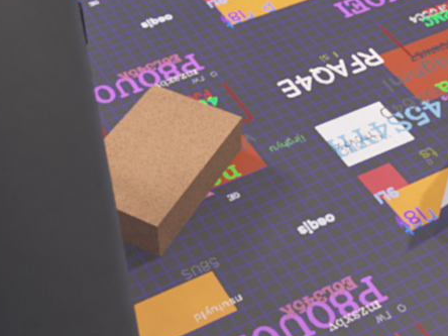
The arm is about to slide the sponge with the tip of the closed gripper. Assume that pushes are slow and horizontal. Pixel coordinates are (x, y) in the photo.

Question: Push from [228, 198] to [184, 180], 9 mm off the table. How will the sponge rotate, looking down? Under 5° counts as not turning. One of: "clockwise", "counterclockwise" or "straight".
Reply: straight
